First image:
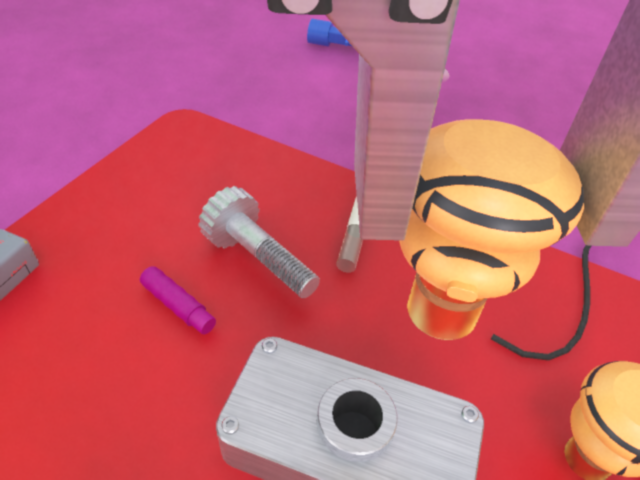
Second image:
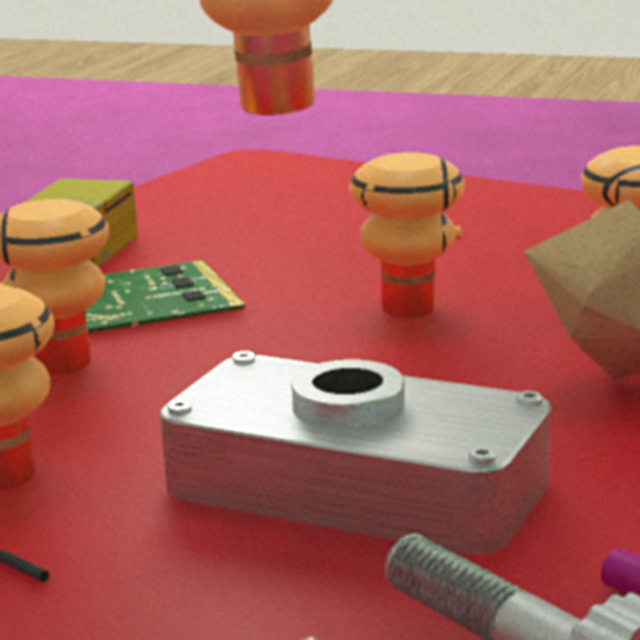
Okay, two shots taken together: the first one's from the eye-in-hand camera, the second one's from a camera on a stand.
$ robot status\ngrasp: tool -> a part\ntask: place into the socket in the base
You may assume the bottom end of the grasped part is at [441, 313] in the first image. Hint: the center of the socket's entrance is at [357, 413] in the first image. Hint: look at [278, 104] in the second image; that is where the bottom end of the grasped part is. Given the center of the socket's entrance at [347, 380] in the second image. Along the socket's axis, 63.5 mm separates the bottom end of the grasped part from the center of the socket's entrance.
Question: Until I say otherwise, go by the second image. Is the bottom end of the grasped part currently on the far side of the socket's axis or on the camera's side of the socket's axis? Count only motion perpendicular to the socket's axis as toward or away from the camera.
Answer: far side
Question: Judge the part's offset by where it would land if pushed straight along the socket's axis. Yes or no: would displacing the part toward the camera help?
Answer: Yes
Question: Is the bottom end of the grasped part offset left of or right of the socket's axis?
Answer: left
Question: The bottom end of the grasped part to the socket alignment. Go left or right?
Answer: right
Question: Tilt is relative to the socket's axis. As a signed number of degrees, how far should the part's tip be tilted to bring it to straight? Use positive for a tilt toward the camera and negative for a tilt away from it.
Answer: +4°
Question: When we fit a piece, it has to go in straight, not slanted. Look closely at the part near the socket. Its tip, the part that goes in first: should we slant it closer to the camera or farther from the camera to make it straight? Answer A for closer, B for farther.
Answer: A
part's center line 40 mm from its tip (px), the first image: [490, 178]
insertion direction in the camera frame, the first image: [-0.05, 0.68, 0.73]
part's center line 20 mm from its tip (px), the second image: [269, 11]
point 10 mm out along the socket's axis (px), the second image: [346, 340]
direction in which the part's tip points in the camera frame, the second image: [0.09, 0.86, 0.49]
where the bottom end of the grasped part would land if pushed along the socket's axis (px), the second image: [291, 374]
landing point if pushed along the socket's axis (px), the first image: [400, 427]
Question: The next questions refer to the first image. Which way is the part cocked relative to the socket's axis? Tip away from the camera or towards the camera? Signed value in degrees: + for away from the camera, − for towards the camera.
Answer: -4
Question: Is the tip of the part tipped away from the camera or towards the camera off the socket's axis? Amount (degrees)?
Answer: towards, 4°
